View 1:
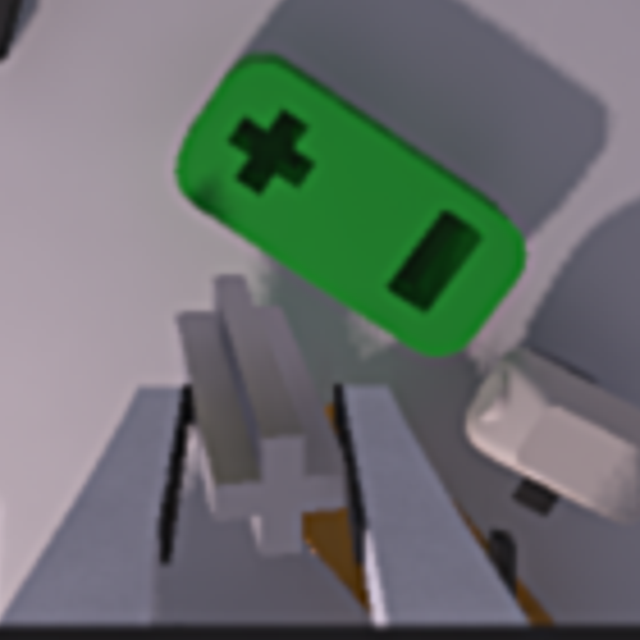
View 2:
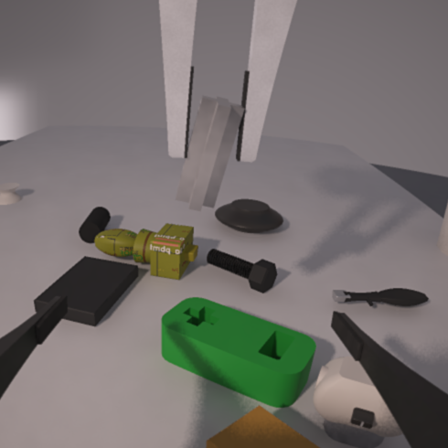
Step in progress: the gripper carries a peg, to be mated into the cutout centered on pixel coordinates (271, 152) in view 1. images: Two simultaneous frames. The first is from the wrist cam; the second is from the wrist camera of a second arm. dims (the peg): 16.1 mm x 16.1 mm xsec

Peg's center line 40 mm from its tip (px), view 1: (277, 481)
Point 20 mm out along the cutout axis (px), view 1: (272, 173)
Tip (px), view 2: (194, 201)
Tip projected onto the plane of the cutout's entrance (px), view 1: (237, 213)
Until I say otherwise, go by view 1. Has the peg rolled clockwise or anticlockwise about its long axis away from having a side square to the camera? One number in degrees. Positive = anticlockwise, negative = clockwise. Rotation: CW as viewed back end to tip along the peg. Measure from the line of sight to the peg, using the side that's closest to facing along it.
-16
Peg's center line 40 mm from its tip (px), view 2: (221, 108)
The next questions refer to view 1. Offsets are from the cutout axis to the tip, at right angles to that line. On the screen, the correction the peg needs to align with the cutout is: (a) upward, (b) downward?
(a) upward
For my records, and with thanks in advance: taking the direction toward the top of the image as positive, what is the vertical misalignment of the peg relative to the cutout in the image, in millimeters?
-13 mm
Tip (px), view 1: (227, 323)
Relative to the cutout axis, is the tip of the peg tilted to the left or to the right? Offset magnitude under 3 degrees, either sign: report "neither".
Left
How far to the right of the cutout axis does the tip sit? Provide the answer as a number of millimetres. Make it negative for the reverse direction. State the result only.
-7
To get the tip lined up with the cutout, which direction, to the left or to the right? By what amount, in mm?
Right, 7 mm
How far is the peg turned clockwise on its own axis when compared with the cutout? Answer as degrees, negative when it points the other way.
-34
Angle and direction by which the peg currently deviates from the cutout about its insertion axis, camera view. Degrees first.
34° counterclockwise
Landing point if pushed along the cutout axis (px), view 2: (187, 330)
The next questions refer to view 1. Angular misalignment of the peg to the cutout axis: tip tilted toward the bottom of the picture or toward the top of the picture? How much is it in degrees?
Up, 7 degrees
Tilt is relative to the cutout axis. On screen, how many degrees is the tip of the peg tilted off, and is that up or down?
7°, up
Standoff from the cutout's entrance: 64 mm
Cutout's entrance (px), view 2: (201, 316)
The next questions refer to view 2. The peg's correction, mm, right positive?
6 mm
